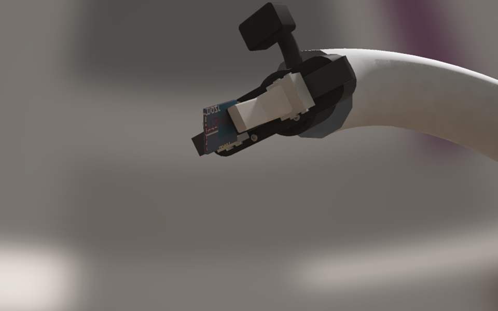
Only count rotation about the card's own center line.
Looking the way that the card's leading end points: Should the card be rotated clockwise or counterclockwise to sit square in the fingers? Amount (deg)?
Clockwise, 30°
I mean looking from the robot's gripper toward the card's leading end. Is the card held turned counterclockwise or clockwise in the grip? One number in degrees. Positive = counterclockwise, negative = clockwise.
30
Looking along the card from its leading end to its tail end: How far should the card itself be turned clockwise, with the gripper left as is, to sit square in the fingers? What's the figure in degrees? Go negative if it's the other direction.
-30
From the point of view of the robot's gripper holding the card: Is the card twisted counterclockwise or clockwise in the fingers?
Counterclockwise
